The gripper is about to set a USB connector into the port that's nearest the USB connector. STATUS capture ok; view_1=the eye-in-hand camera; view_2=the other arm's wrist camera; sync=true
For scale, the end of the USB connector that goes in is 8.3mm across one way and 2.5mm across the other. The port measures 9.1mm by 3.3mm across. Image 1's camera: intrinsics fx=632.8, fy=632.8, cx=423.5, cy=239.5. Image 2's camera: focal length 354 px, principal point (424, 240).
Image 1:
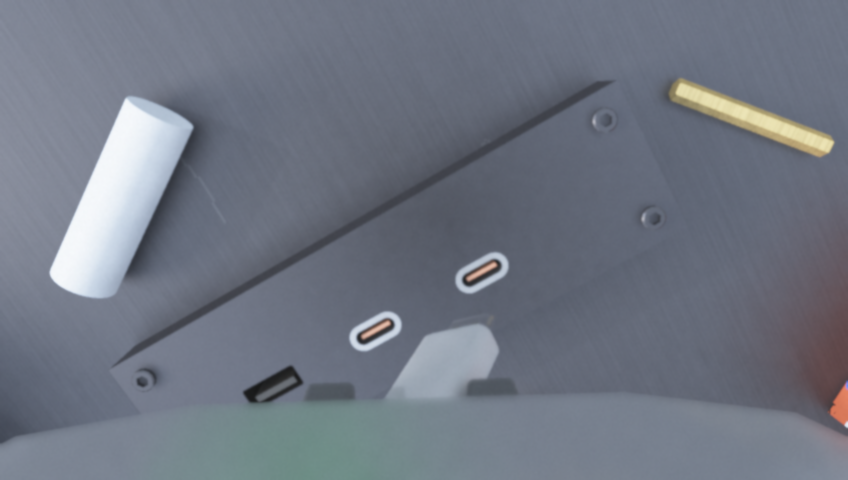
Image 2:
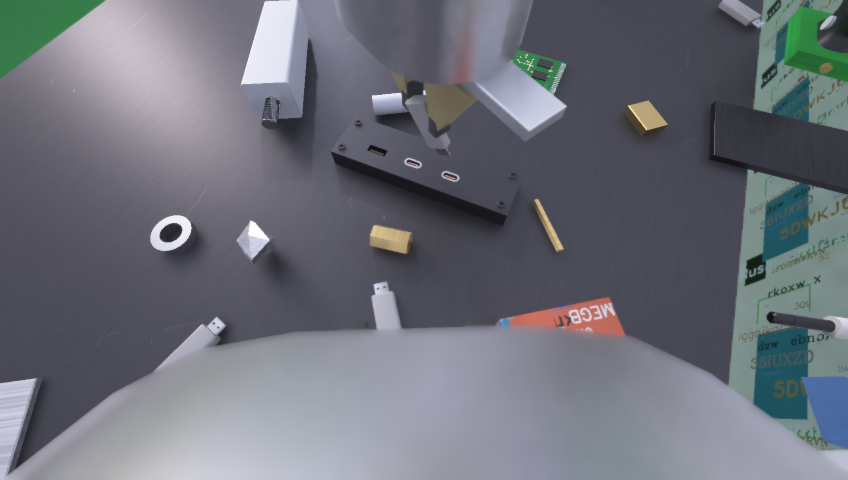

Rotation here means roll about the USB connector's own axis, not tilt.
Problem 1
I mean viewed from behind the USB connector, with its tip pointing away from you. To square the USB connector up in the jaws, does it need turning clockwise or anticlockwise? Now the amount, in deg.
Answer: Clockwise, 26°
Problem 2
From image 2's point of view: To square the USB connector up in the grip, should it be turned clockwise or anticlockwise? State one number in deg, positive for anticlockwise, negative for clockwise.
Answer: -26
